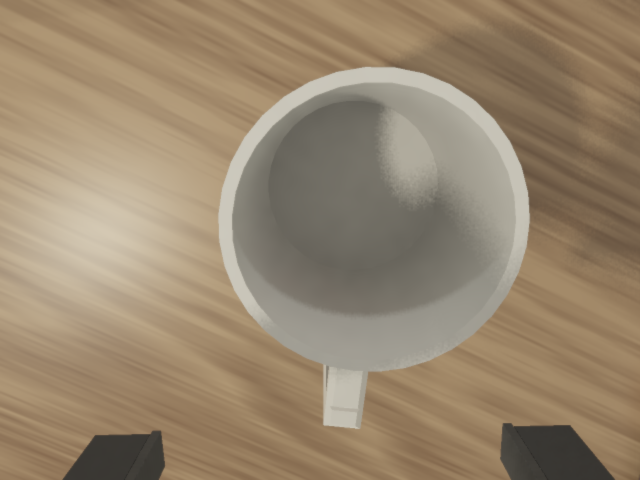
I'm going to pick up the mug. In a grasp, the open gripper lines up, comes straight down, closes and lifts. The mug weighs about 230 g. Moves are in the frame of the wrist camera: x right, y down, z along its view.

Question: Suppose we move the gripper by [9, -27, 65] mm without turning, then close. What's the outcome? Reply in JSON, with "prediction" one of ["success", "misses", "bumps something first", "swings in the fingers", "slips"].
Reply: {"prediction": "success"}

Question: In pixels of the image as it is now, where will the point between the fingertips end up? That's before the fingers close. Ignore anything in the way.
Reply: [351, 306]

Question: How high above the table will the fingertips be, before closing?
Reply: 36 mm

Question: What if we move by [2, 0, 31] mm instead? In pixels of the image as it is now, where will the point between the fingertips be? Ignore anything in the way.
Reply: [336, 403]

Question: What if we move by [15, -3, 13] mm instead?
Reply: [384, 413]

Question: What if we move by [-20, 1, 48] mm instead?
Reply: [272, 391]

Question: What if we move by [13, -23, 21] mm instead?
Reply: [371, 339]
